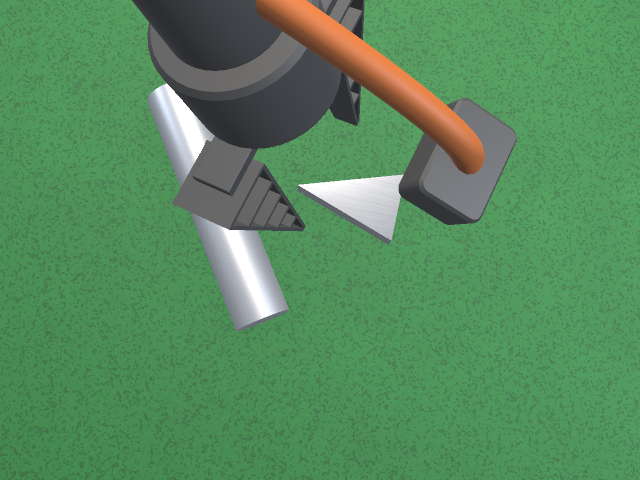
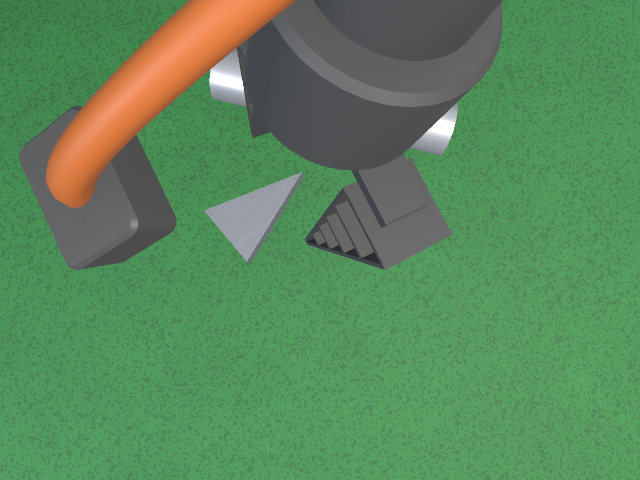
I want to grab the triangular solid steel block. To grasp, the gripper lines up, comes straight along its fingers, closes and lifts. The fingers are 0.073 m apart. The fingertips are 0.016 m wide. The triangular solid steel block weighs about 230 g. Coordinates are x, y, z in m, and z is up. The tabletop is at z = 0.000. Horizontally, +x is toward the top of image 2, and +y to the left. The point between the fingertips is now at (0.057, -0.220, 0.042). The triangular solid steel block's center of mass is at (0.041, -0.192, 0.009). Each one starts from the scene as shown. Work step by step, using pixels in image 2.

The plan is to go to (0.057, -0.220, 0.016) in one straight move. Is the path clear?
Path of the gripper's tip: (290, 183) to (292, 192)
Height above the table: 0.042 m to 0.016 m
Nothing is in the way.
Answer: Yes

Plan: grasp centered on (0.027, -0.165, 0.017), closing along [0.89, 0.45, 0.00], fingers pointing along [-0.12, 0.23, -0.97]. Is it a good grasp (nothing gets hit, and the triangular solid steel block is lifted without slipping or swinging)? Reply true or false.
Open fingertips: (190, 187) and (235, 281)
Their height above the table: 0.017 m
Way in: clear.
The fingers overlap it by 0.003 m from their tips.
They meet a corner or a slope.
That's too steep for friction to hold.
Answer: false

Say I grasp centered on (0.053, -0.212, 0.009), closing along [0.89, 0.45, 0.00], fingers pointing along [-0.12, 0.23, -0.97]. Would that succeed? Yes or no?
Open fingertips: (259, 155) and (304, 244)
Their height above the table: 0.009 m
Way in: clear.
The fingers overlap it by 0.011 m from their tips.
Width at the pads: 0.019 m
Once gripped, the pads press on it about 20° from head-on.
Weight: about 230 g
Center of mass: (253, 216)
The pads can hold that.
Answer: Yes

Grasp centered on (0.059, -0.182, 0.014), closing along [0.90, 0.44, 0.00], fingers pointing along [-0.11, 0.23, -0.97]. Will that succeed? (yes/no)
Open fingertips: (217, 144) and (261, 235)
Their height above the table: 0.014 m
Way in: a finger hits the triangular solid steel block at (264, 232).
Answer: no
